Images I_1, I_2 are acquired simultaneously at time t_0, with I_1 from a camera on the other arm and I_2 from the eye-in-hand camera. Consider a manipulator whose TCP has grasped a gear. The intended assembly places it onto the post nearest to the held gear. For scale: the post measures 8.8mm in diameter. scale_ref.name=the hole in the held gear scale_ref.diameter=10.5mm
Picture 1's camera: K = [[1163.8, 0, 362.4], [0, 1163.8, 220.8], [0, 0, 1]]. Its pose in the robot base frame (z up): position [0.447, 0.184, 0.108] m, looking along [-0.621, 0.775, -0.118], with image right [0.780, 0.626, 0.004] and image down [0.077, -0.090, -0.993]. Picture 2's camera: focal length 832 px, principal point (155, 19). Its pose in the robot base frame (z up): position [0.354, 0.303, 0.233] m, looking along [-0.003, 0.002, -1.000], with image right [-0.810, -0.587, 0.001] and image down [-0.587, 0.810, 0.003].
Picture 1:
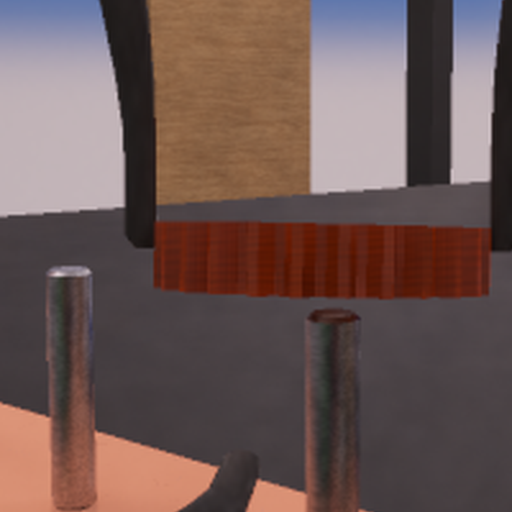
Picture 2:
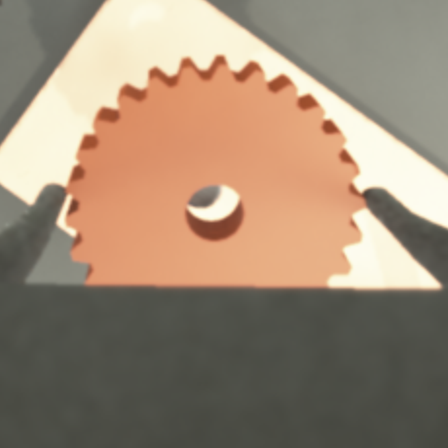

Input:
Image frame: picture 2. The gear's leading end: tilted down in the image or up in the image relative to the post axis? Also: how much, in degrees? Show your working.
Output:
Leading end at (211, 193)
10 mm back along its center line: (214, 212)
If it were straight, that would be at (215, 205)
The difference has a component of 7.4 px down in the image
At about 5.6 px/mm, that's 7.4 / 5.6 = 1.3 mm
Its back end leans asin(1.3 / 10) = 7° that way, so its leading end points up in the image
Answer: Up, 7°

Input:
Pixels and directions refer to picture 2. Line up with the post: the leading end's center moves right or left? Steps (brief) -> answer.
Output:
Leading end at (211, 193), post at (201, 187)
Gap along the axis ≈ 3.7 mm
Pushed straight on, it lands at (210, 189)
Its miss has a component of 9.0 px right
Scale that way ≈ 5.13 px/mm
Offset = 9.0 / 5.13 = 1.8 mm
Answer: Left

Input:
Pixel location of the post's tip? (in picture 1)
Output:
(333, 312)

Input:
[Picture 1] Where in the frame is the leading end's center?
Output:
(322, 289)

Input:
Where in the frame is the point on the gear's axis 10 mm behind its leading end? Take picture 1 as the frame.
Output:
(323, 227)

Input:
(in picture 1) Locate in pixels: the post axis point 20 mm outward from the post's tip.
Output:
(333, 189)

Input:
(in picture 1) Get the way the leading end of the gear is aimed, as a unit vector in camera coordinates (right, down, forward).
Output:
[-0.02, 1.00, -0.01]

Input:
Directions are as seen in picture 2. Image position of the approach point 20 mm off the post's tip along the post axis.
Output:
(207, 212)

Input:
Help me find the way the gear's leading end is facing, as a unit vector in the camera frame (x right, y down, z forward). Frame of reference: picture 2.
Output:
[0.01, -0.14, 0.99]

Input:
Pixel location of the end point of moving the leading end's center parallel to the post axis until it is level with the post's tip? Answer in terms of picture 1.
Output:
(322, 312)
